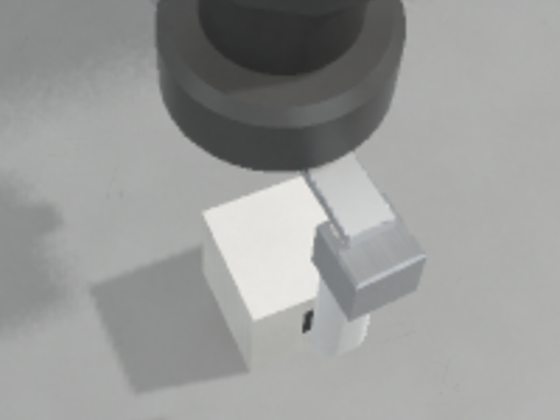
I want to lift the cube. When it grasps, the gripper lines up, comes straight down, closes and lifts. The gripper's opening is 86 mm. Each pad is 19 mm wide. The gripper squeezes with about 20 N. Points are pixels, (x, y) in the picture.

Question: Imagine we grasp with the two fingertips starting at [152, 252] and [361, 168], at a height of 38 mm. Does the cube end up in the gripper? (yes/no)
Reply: yes
